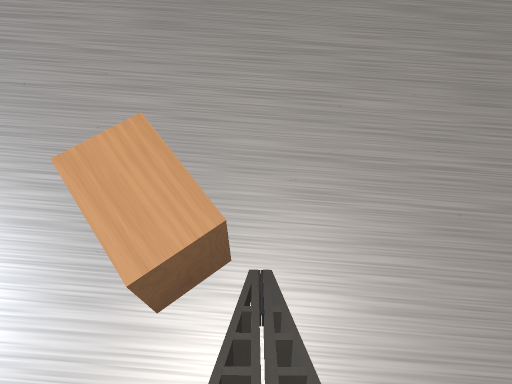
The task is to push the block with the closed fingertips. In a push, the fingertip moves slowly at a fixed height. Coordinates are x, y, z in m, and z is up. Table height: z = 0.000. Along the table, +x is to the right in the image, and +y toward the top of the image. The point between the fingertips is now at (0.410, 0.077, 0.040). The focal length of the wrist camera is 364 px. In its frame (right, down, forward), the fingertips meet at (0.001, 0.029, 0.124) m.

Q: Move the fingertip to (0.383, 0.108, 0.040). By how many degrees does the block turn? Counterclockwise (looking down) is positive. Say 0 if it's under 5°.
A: 14

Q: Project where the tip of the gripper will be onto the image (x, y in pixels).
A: (189, 196)
